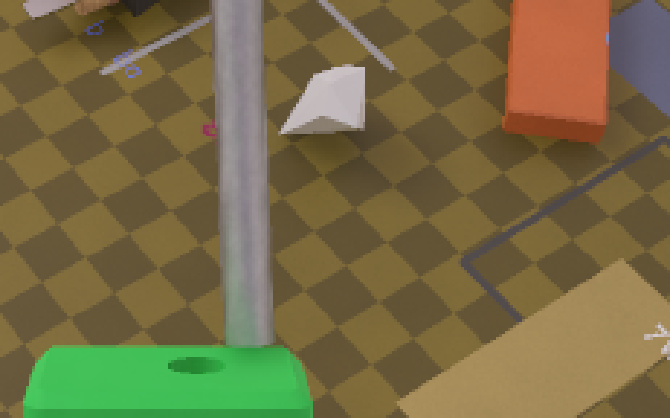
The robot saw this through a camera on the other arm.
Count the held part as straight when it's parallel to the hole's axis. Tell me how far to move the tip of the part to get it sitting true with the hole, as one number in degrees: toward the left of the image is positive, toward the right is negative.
2.9°
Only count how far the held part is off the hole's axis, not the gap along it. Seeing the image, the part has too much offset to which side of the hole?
The right
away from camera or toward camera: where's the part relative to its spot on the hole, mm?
away from camera, 5.1 mm
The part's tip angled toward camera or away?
toward
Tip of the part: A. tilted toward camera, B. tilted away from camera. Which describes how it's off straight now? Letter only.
A
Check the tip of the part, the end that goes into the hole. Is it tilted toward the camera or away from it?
Toward the camera
